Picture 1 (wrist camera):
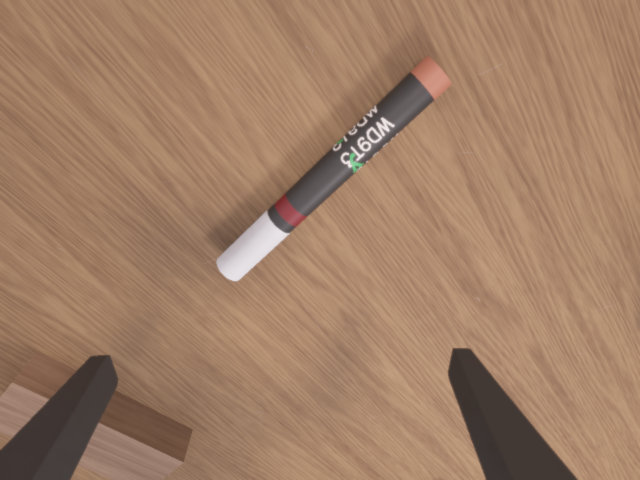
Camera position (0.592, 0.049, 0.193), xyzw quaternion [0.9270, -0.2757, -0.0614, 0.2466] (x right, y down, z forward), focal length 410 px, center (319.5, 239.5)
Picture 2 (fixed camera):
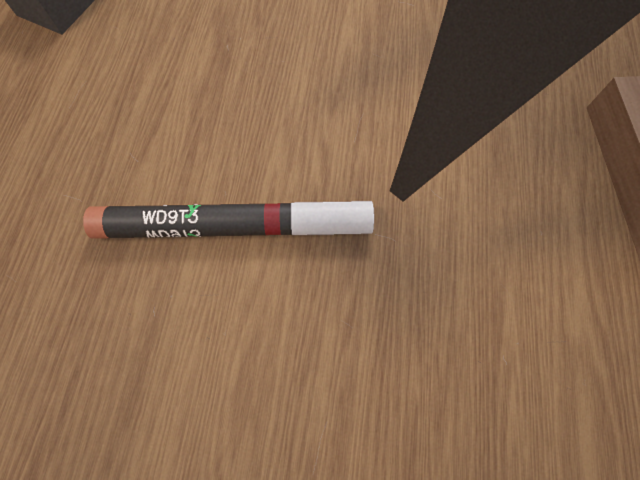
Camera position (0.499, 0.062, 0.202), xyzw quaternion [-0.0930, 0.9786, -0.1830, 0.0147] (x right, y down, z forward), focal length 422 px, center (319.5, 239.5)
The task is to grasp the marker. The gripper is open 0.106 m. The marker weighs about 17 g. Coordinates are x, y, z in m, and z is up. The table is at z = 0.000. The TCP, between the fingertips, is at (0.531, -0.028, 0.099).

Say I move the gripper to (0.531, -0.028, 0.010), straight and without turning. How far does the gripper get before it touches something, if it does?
All the way

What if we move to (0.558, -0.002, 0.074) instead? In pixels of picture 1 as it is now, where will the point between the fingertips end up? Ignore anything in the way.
(308, 225)

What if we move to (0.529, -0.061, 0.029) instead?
(325, 299)
